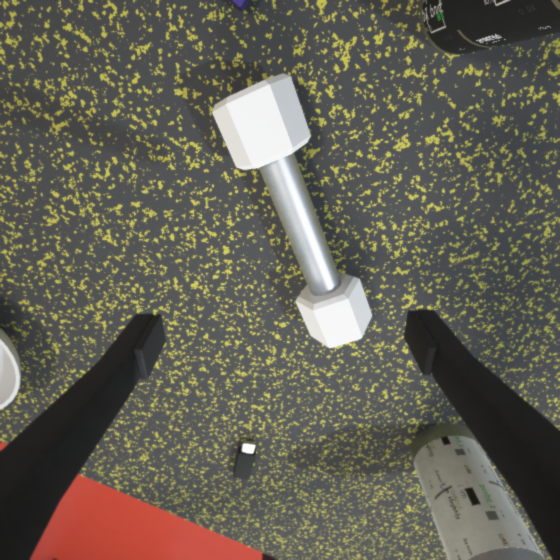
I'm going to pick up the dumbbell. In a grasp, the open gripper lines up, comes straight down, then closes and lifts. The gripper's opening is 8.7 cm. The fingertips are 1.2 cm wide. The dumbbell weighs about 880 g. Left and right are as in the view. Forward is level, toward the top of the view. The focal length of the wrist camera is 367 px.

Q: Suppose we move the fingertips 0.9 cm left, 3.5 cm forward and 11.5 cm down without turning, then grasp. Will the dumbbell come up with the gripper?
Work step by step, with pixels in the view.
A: Open fingertips: (195, 169) and (340, 167)
Their height above the table: 3.7 cm
Way in: clear.
The fingers overlap it by 0.6 cm from their tips.
They meet a corner or a slope.
That's too steep for friction to hold.
Answer: No.

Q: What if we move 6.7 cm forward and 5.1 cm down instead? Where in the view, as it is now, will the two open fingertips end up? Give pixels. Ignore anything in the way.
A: (176, 118) and (392, 114)

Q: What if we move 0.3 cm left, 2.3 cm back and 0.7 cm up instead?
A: (160, 388) and (394, 385)

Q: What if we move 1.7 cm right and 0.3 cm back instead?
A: (210, 334) and (449, 331)

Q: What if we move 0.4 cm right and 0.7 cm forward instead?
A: (172, 310) and (419, 307)

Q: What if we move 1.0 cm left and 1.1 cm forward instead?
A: (130, 300) and (380, 296)

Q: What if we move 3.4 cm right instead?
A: (259, 327) and (501, 323)

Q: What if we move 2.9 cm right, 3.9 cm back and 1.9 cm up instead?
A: (243, 447) and (484, 444)
